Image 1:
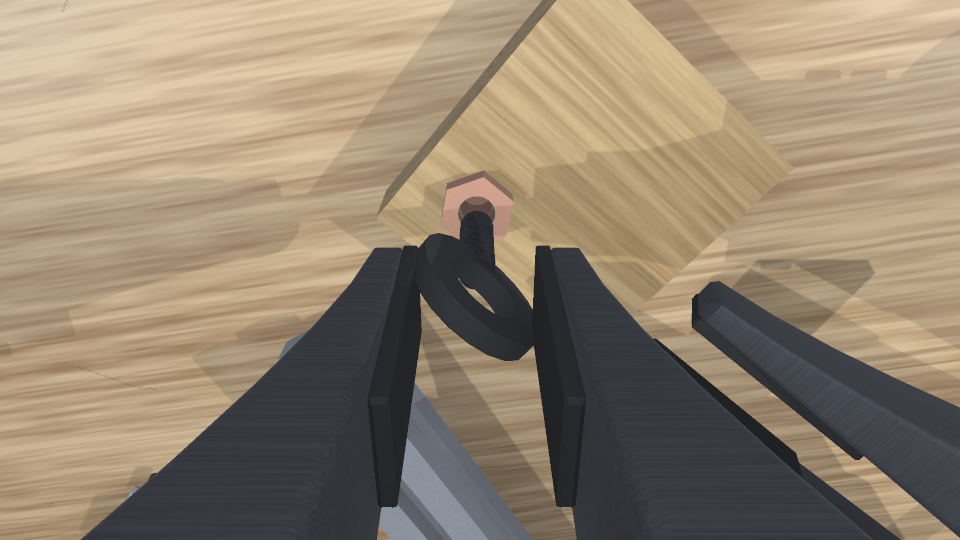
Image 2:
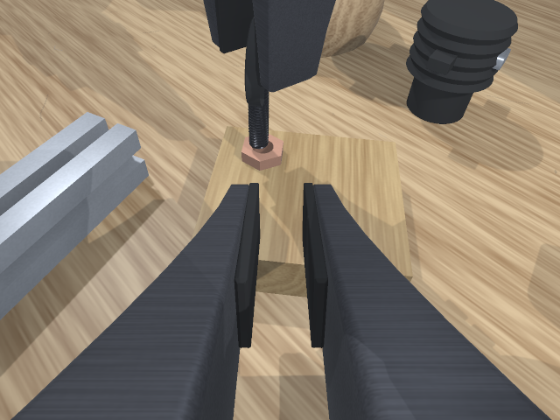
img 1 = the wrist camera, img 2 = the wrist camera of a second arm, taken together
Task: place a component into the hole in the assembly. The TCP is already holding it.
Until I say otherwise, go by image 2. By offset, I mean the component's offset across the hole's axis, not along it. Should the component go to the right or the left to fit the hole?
It should go to the right.
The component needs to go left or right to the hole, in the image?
Right
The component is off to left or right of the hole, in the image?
Left
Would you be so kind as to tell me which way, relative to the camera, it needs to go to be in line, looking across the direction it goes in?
Away from the camera
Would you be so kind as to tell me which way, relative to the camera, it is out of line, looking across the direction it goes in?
Toward the camera
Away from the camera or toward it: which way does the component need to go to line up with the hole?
away
